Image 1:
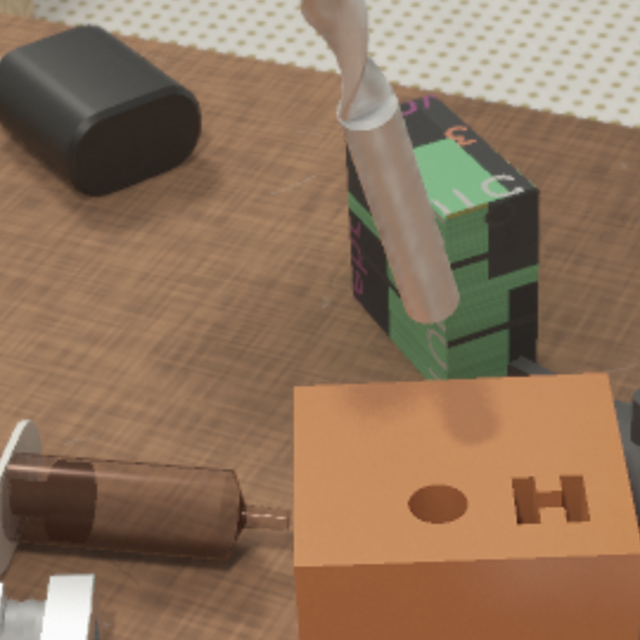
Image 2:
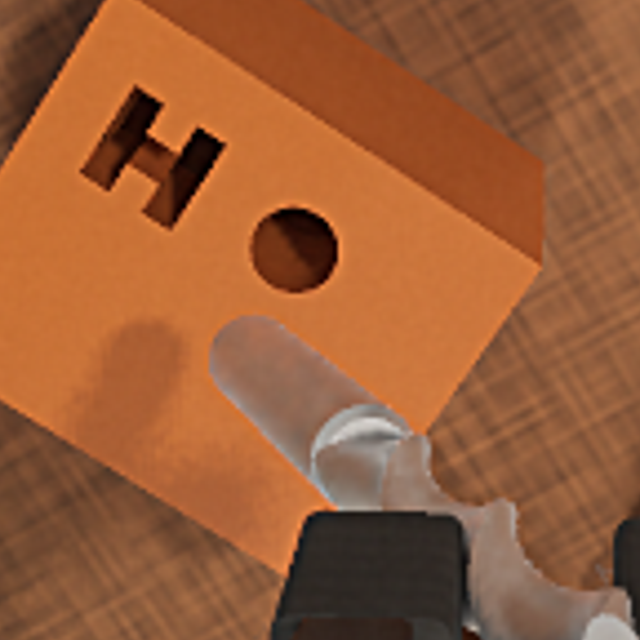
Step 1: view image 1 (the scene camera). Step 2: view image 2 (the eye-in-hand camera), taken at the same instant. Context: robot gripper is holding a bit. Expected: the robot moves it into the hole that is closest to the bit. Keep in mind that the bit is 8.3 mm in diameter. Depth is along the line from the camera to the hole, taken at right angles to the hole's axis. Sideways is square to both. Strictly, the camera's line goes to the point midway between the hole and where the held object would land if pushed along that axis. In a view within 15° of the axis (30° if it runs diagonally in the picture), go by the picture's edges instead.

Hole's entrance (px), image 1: (438, 503)
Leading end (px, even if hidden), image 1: (433, 304)
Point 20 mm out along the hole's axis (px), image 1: (436, 405)
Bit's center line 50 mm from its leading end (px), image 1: (356, 74)
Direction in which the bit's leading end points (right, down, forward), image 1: [0.27, 0.58, 0.76]
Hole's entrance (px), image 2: (294, 250)
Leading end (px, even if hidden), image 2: (251, 357)
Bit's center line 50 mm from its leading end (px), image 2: (386, 478)
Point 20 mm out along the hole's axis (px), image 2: (272, 301)
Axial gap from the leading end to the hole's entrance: 39 mm
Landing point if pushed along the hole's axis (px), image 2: (297, 248)
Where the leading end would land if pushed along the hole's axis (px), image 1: (437, 505)

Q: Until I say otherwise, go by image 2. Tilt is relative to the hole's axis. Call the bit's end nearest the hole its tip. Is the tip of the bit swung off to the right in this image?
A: No.

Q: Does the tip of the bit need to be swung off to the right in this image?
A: Yes.

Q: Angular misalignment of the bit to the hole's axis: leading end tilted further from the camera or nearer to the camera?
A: Further

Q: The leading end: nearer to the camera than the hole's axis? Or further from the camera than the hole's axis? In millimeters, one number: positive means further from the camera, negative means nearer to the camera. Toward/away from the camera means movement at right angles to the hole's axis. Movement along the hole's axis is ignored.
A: 0
